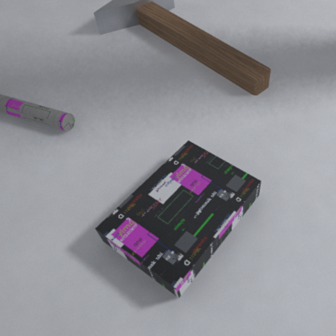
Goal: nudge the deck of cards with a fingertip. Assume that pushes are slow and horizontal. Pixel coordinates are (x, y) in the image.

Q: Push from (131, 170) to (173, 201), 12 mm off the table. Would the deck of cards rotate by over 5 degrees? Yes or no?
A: No

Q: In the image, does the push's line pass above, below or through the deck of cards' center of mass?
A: Through it

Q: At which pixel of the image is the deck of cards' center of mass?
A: (184, 210)

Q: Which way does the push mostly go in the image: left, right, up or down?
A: right
